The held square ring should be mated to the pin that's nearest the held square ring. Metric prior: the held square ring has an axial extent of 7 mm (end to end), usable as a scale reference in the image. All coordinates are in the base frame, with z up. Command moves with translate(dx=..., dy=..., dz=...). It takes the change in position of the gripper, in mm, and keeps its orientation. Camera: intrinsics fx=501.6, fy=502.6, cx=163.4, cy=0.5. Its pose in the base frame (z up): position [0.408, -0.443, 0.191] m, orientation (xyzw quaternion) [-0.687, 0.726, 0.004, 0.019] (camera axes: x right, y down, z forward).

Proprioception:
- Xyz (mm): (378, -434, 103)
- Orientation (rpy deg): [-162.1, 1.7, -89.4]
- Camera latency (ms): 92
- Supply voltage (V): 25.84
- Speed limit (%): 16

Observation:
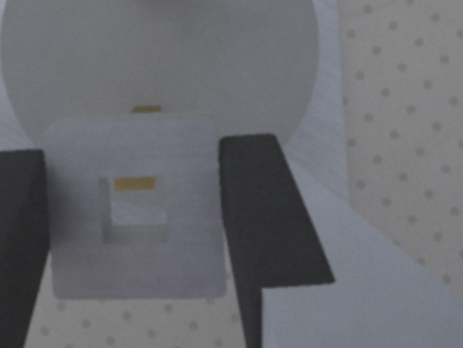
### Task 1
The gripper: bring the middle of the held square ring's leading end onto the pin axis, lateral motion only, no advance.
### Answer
translate(dx=-6, dy=5, dz=0)
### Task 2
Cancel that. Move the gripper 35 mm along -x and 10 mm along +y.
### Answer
translate(dx=-35, dy=10, dz=0)
